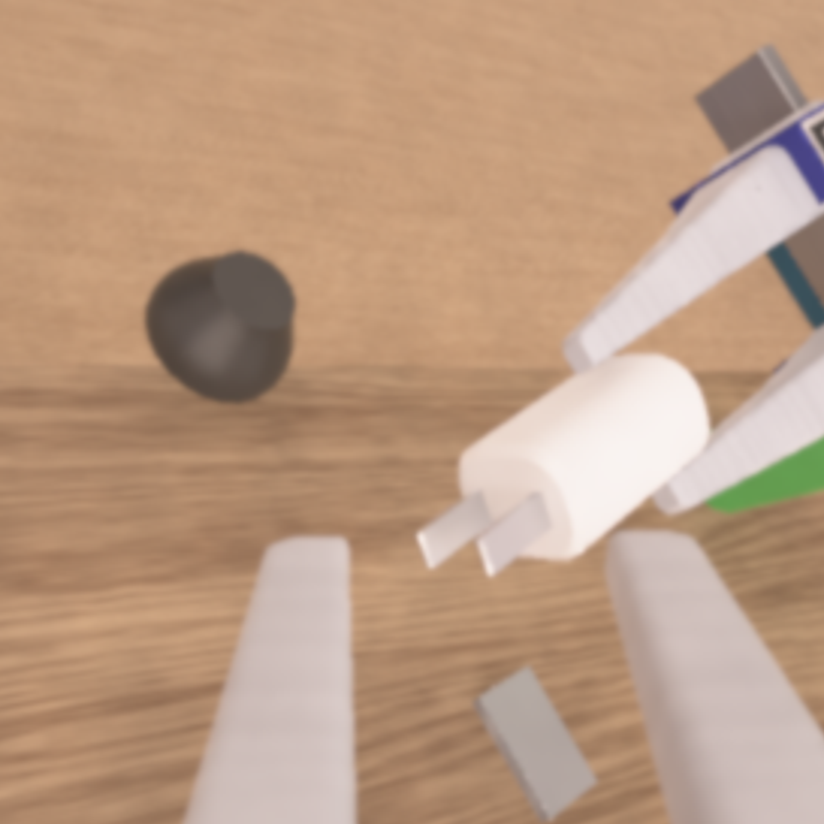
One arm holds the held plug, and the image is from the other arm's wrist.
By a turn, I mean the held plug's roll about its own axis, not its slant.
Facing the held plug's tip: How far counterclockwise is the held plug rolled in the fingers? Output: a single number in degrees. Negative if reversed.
-20

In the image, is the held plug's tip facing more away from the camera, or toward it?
toward

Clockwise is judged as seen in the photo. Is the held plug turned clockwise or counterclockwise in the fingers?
clockwise

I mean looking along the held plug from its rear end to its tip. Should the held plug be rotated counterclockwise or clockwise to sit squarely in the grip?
clockwise

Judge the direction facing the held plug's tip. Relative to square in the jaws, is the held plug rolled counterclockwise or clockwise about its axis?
clockwise
